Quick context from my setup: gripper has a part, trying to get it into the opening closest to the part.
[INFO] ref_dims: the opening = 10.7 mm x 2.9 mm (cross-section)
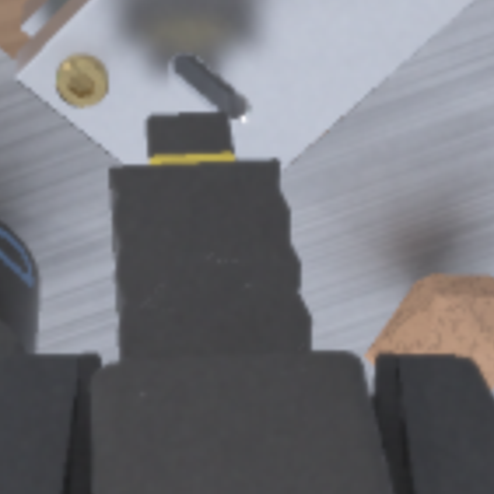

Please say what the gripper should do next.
Tilt the part's rear end 3° left and 3° closer to the camera, pivoting on its tip. Twist it 45° clockwise, as seen from its rear end. Shift the part 3 mm right and 1 mm closer to the camera. Then guide it straight in.

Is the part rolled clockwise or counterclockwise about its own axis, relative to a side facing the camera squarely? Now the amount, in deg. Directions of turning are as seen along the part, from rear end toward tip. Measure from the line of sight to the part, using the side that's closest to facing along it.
5° clockwise

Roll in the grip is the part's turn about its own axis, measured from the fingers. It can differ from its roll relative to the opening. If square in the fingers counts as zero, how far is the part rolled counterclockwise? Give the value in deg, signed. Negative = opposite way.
0

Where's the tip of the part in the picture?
(186, 118)

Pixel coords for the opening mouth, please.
(210, 88)

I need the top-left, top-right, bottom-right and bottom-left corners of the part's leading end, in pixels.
(147, 114), (226, 110), (226, 122), (147, 125)

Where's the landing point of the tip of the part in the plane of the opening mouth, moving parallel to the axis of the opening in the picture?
(185, 94)

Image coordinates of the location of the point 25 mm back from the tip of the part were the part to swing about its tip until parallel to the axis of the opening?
(192, 241)

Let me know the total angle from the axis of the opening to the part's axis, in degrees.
4
